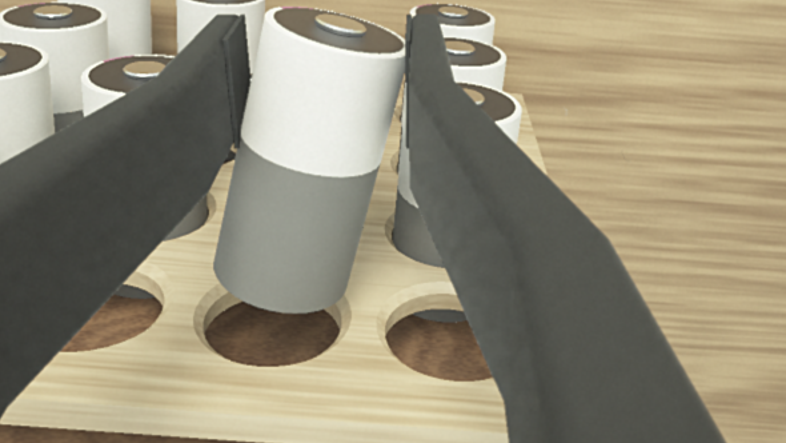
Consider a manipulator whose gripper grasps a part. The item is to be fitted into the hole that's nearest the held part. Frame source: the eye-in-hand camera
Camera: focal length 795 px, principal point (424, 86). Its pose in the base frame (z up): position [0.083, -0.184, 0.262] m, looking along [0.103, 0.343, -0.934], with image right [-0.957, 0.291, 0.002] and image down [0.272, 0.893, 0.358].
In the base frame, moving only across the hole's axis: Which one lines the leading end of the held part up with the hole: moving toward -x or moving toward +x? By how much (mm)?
+x, 0.8 mm
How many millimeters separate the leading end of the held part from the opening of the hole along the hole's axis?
8.1 mm
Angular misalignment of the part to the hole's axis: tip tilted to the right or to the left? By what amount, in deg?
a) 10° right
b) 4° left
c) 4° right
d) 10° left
d
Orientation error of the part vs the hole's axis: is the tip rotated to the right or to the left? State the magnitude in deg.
left, 10°
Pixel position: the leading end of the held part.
(281, 273)
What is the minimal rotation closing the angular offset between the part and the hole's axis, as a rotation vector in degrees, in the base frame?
[-3, 1, 10]
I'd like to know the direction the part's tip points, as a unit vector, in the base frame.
[0.53, 0.85, 0.06]
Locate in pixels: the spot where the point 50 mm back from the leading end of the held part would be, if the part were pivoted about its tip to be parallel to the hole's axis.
(289, 25)
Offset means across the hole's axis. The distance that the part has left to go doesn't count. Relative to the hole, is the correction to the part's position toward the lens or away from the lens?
Toward the lens
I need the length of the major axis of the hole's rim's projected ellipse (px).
139 px
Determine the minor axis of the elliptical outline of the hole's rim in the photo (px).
86 px
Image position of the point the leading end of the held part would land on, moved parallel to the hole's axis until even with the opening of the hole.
(280, 308)
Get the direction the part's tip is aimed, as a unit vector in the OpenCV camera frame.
[-0.26, 0.92, 0.29]
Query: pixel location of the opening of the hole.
(273, 313)
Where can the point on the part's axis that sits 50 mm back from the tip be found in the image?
(339, 29)
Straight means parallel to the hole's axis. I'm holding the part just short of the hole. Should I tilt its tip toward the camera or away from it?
Away from the camera.
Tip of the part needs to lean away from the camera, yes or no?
Yes
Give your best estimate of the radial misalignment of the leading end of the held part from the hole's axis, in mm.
1.9 mm
